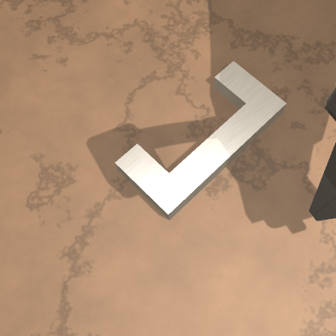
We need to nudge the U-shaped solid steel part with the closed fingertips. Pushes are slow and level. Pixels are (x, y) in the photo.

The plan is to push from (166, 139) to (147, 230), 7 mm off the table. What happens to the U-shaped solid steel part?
It slides, and turns counterclockwise by about 25° (seen from above).
